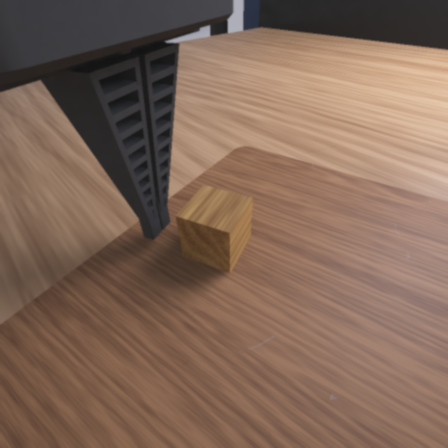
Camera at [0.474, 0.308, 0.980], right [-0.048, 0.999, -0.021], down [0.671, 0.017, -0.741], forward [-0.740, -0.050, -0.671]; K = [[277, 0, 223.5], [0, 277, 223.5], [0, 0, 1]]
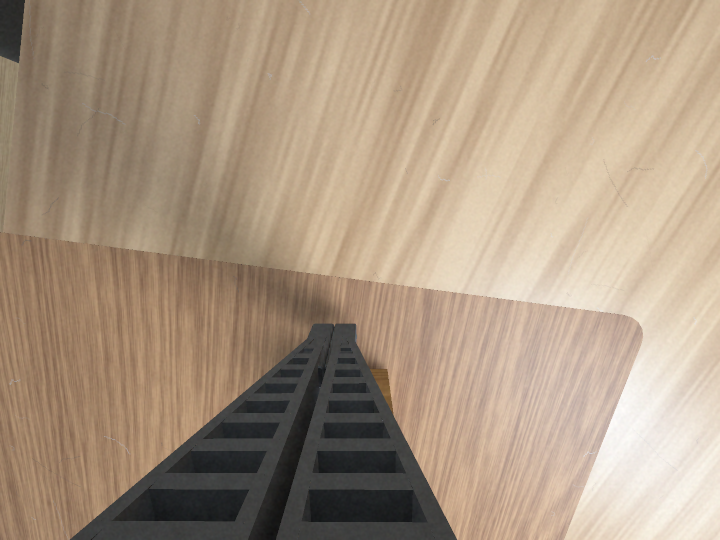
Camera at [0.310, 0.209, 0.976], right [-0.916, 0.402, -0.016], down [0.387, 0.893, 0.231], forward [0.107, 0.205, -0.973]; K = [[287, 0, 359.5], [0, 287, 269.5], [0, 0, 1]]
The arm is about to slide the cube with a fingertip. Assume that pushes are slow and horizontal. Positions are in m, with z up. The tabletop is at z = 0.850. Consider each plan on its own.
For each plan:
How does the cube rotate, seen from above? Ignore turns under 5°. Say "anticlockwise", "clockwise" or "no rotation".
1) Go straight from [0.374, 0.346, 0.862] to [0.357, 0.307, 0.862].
no rotation
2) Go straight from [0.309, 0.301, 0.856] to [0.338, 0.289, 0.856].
anticlockwise
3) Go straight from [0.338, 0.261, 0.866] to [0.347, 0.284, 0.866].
no rotation
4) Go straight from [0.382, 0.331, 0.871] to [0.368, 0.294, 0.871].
clockwise
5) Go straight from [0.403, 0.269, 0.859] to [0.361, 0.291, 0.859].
no rotation
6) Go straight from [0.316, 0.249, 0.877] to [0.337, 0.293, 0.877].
clockwise
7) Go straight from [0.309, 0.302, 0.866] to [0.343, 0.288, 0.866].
anticlockwise
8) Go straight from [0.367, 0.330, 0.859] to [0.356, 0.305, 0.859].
no rotation
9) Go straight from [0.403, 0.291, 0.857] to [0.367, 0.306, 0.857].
anticlockwise
